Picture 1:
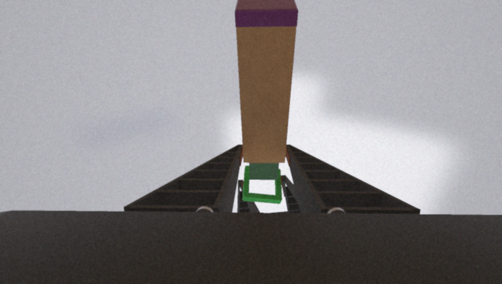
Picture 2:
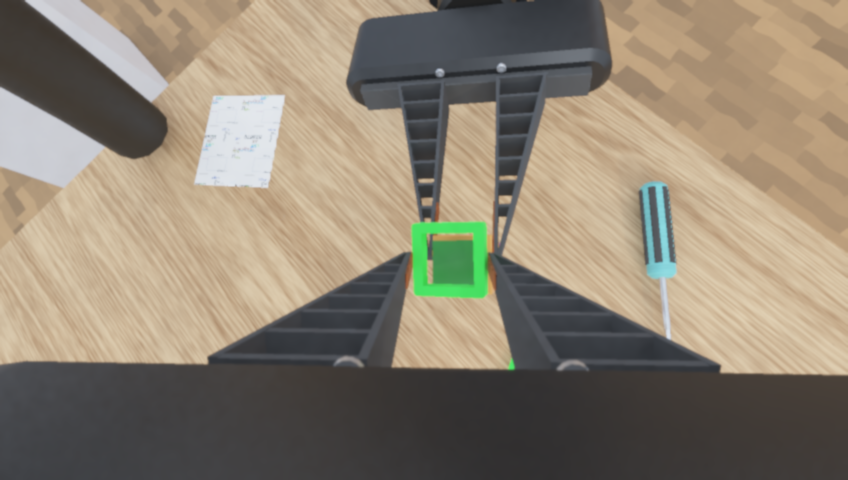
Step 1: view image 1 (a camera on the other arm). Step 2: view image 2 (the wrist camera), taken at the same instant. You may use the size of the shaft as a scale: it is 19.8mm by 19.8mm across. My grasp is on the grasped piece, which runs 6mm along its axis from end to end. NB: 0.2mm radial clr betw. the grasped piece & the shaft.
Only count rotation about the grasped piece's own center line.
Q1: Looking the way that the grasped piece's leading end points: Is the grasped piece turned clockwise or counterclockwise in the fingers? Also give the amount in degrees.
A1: counterclockwise, 2°
